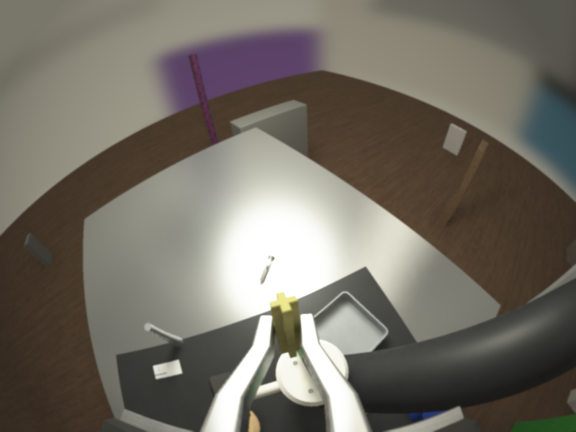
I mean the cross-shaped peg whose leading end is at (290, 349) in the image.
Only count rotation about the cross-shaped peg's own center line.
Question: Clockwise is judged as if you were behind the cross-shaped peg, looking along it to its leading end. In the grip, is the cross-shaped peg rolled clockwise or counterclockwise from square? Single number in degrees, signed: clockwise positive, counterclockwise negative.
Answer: -17

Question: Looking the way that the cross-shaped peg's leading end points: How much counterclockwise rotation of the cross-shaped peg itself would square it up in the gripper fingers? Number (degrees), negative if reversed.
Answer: -17

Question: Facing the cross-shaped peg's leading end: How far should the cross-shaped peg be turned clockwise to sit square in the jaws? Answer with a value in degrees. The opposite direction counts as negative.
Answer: -17
